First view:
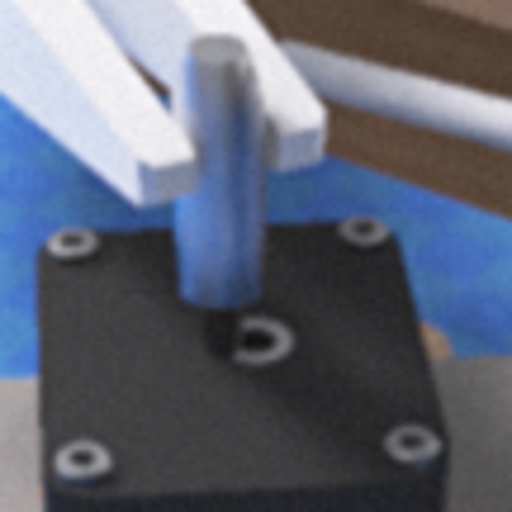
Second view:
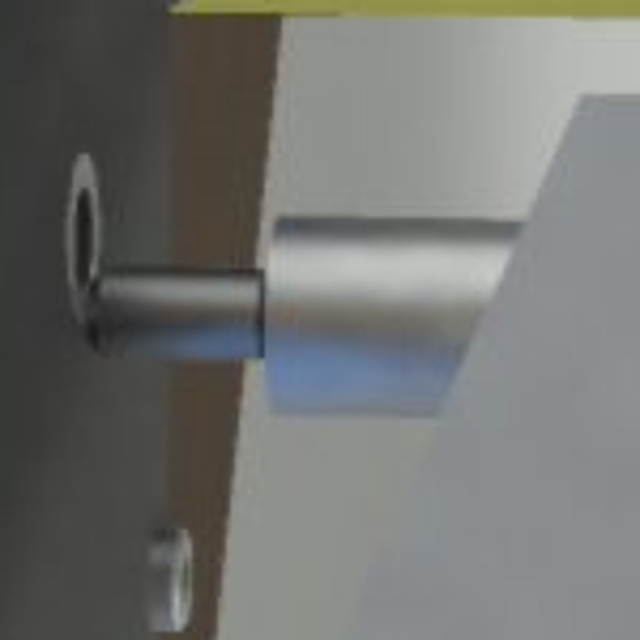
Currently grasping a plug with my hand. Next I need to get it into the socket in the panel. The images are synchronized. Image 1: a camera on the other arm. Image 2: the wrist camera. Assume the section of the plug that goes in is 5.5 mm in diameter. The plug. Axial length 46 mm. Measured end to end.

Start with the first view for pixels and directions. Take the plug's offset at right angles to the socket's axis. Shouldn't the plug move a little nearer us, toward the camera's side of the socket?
No
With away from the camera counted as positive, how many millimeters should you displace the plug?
2.3 mm
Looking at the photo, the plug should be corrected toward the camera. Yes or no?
No
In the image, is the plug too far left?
Yes
